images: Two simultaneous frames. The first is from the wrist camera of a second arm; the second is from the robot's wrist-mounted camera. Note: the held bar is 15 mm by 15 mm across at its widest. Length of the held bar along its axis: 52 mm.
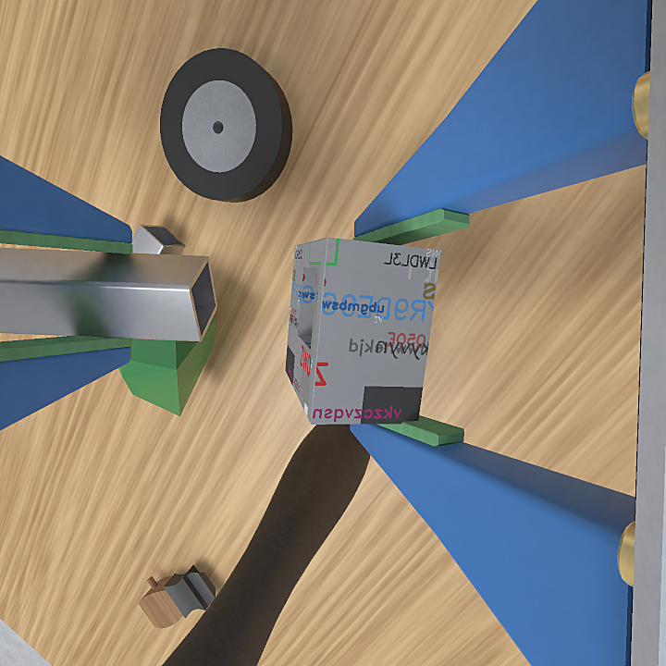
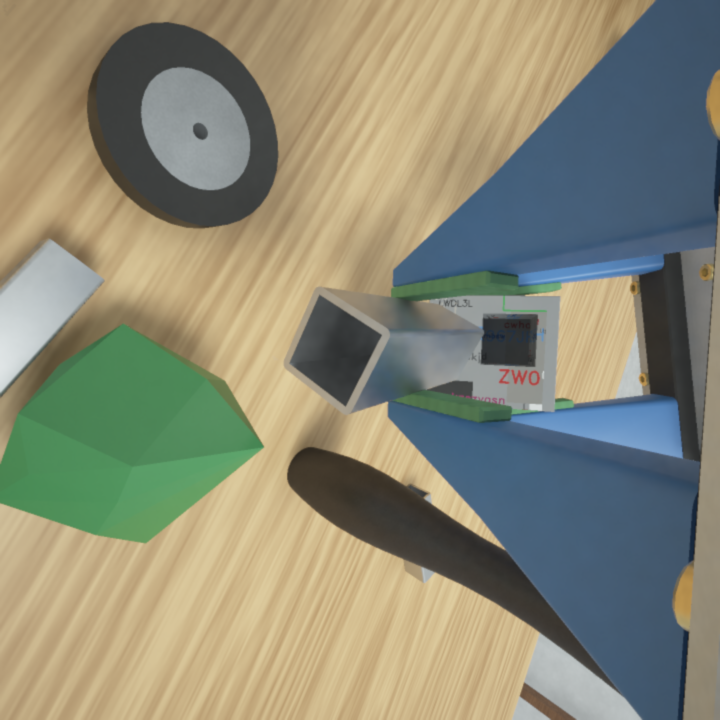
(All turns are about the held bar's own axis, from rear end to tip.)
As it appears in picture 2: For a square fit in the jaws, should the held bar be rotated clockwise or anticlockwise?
anticlockwise
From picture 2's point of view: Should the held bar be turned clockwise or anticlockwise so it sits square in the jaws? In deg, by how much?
28° anticlockwise
